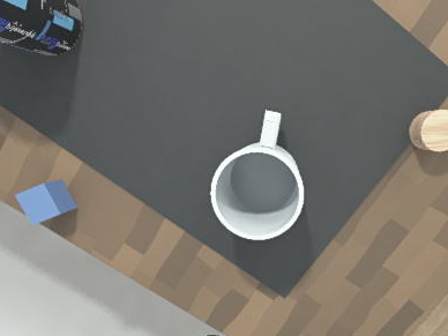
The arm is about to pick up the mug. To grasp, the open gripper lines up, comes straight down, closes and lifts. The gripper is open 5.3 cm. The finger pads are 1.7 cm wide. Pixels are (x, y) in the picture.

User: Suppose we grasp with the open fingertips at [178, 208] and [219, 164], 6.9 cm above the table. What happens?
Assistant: A finger hits the mug on the way in.
